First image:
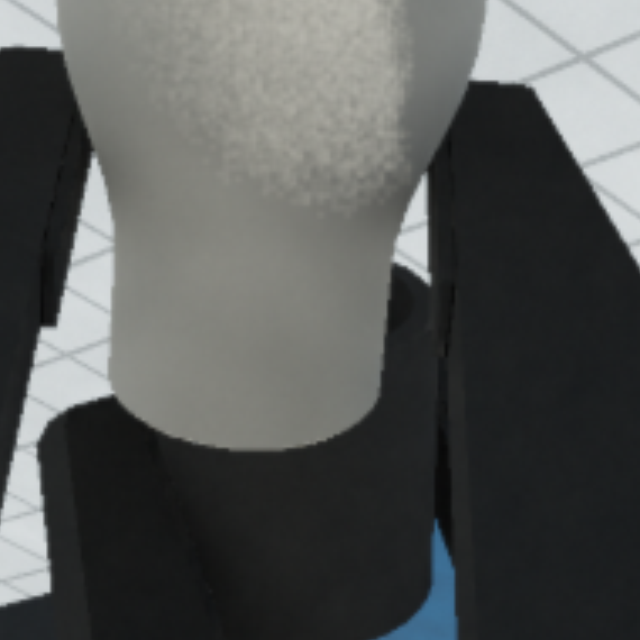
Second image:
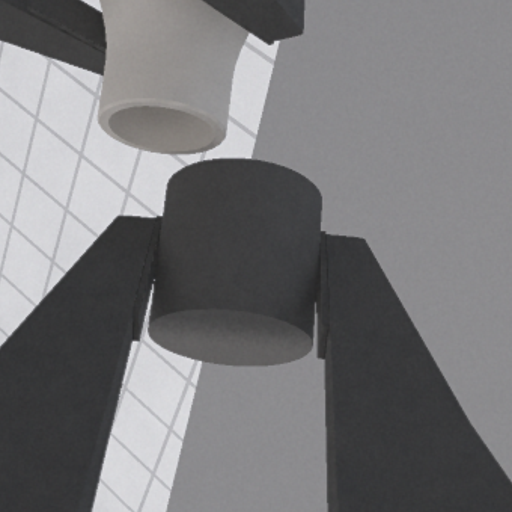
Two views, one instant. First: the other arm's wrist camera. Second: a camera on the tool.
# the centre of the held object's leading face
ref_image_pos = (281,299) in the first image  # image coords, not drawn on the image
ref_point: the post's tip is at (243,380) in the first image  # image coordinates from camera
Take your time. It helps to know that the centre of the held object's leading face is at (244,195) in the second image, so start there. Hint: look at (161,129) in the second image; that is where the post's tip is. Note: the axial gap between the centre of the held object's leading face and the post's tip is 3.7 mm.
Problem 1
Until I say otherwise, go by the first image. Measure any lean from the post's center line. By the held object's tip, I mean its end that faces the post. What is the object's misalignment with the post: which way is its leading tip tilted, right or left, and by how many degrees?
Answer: Left, 3.8 degrees
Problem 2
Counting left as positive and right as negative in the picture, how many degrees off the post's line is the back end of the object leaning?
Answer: -3.8°
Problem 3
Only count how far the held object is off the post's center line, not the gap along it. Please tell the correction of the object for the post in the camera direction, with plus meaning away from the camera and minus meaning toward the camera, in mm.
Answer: -19.9 mm
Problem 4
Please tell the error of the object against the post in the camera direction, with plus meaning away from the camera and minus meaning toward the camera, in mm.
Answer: +19.9 mm
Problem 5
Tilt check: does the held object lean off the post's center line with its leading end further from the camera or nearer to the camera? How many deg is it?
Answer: 4.4° further
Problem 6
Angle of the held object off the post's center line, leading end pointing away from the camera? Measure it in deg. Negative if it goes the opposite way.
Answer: 4.4
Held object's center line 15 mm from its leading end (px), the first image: (280,465)
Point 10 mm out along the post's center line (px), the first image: (235,496)
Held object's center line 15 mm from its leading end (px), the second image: (236,278)
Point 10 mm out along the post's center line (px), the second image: (153,190)
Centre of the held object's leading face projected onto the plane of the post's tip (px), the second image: (246,174)
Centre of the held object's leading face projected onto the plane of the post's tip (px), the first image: (284,259)
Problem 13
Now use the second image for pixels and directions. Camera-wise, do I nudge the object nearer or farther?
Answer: nearer
